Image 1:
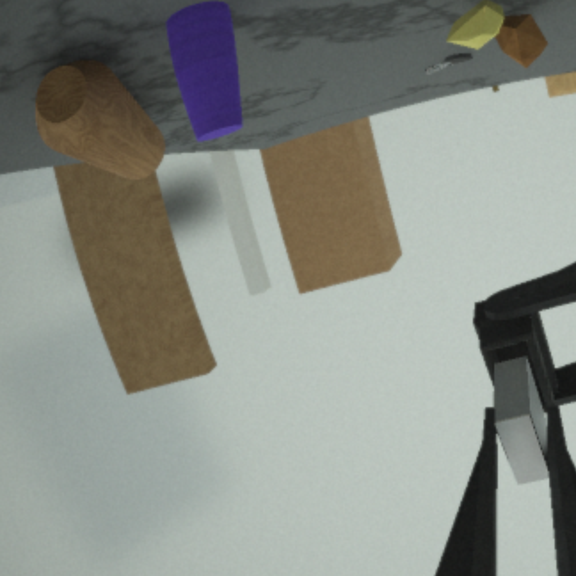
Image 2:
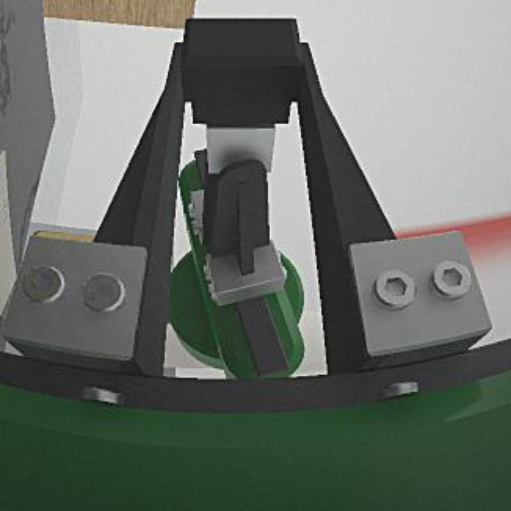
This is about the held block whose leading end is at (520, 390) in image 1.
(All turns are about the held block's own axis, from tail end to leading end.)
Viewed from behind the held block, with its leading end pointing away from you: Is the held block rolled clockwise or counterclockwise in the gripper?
Counterclockwise
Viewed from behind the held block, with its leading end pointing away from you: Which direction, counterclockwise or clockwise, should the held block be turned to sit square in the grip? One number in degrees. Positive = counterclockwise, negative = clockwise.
-15
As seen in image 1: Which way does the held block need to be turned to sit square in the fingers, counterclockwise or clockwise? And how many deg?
Clockwise, 15 deg
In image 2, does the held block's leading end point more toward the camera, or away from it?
Toward
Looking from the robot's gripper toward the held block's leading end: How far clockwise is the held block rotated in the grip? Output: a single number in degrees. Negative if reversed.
-15
